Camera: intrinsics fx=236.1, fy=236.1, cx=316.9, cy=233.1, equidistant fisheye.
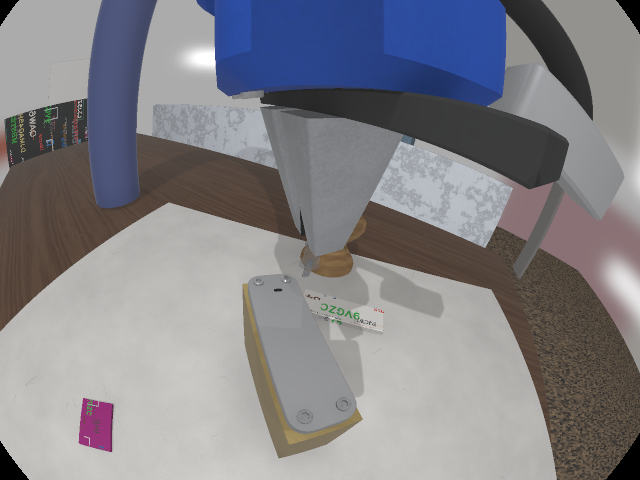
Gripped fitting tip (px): (305, 276)
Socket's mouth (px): (278, 290)
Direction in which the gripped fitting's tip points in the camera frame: [-0.27, 0.83, 0.48]
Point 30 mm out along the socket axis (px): (284, 237)
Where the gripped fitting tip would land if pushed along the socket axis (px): (301, 295)

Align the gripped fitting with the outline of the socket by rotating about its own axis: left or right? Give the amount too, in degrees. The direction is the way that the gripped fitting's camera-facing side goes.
Can't tell exactly from this view: probably between 17.0° left and 28.0° right. I'd look again from closer, or from another side.

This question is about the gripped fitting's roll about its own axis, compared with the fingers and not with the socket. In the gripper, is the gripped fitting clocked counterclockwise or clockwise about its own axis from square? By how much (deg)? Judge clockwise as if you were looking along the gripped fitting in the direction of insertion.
Unclear from this view: somewhere between 17.0° clockwise and 28.0° counterclockwise. I'd look again from closer, or from another side.

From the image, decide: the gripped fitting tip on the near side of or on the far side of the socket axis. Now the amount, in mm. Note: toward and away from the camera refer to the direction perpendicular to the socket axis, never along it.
Near side, 1.1 mm

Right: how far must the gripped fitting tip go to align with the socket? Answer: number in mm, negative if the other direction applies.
-11.5

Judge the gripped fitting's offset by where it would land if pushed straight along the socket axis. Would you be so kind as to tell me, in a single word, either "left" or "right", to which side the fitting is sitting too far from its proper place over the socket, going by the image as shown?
right
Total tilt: 4.5°
